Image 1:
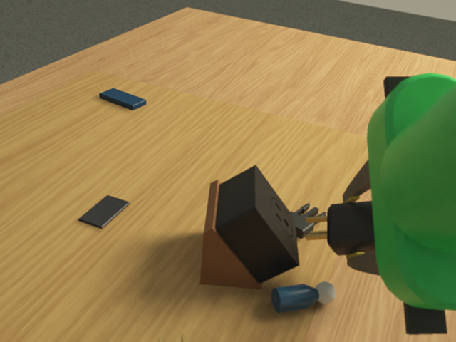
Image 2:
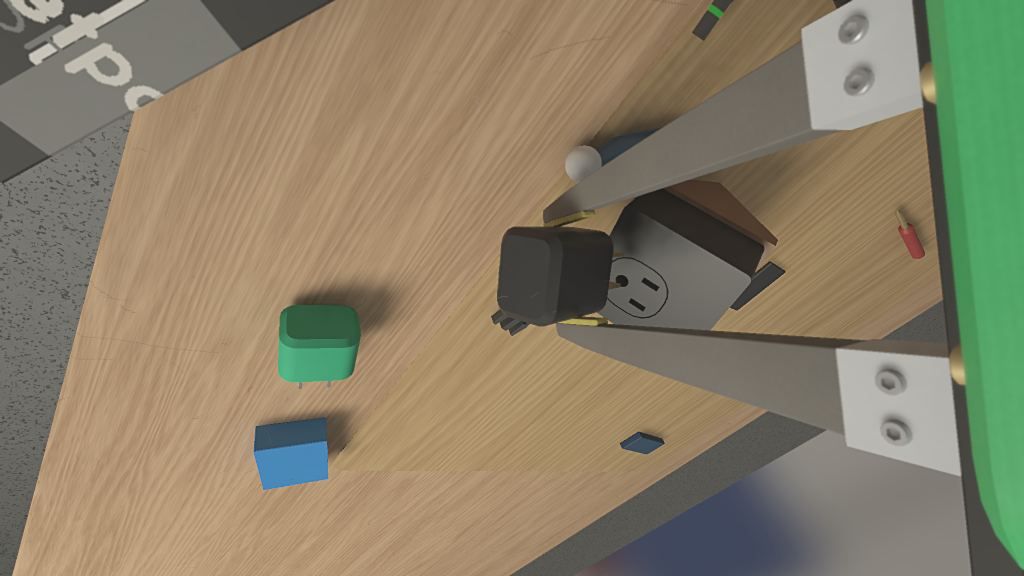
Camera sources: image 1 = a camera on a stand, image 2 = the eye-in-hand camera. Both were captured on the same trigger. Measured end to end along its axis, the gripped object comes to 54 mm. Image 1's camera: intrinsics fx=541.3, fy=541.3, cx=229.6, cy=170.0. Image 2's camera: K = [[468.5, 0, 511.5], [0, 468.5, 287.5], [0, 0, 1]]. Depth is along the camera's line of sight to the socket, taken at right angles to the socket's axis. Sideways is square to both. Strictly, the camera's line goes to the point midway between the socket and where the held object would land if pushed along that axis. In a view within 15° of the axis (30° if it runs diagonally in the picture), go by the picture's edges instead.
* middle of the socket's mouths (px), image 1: (282, 217)
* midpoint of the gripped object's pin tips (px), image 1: (307, 231)
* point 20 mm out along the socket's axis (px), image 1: (307, 204)
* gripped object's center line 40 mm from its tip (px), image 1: (366, 227)
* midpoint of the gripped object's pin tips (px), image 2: (604, 266)
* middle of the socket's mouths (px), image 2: (633, 288)
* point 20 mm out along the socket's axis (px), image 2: (615, 310)
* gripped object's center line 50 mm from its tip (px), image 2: (530, 275)
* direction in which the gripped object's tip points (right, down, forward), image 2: [0.64, -0.10, 0.76]
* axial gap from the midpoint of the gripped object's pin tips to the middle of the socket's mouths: 11.9 mm
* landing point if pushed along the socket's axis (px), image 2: (616, 255)
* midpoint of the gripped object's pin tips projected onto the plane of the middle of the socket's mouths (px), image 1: (292, 238)

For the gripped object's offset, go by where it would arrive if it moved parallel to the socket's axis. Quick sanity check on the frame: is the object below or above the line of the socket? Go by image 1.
Below

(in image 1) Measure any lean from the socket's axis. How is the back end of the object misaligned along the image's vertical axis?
Tilted down

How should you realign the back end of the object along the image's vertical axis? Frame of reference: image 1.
Tilt it up

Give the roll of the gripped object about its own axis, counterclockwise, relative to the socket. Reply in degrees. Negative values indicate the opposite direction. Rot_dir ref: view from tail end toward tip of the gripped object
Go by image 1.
27

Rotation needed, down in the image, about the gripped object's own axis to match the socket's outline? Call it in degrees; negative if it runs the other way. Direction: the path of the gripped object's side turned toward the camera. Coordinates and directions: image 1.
-27

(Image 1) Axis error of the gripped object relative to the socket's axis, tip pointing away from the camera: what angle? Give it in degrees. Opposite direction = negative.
4

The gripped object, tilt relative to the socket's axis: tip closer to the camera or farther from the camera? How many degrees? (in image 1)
farther, 4 degrees

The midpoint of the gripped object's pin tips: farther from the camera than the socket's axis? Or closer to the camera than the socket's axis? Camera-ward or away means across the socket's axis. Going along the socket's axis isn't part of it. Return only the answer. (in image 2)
closer

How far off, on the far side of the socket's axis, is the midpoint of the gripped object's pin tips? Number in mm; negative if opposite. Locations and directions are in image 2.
-7.3
